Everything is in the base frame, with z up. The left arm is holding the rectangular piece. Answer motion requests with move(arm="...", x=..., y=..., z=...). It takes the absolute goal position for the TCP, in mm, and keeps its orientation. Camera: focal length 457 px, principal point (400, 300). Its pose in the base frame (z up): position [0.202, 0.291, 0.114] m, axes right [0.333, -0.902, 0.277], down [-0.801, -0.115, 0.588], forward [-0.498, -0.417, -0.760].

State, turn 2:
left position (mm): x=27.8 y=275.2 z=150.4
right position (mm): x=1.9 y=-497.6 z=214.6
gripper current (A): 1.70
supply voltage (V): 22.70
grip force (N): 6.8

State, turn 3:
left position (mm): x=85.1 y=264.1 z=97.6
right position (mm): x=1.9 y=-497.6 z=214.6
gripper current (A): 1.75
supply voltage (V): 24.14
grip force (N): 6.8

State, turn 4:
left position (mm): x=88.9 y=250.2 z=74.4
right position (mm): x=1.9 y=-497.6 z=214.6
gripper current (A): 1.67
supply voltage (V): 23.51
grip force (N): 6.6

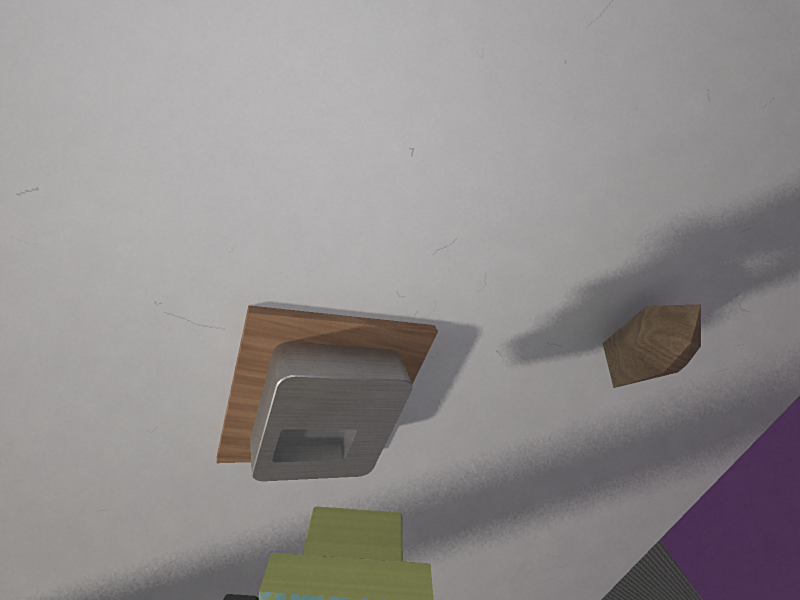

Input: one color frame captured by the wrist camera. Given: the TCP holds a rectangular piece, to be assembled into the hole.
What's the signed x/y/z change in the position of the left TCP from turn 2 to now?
x=61.1 y=-25.0 z=-76.0
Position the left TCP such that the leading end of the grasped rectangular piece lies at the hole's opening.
move(arm="left", x=84.1, y=256.2, z=41.4)
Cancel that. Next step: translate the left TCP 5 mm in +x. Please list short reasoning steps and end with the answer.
Now at x=88.9 y=250.2 z=74.4
Move by x=5.0 y=0.0 z=0.0
x: 88.9 + 5.0 = 93.9
y: 250.2 + 0.0 = 250.2
z: 74.4 + 0.0 = 74.4
=> move(arm="left", x=93.9, y=250.2, z=74.4)
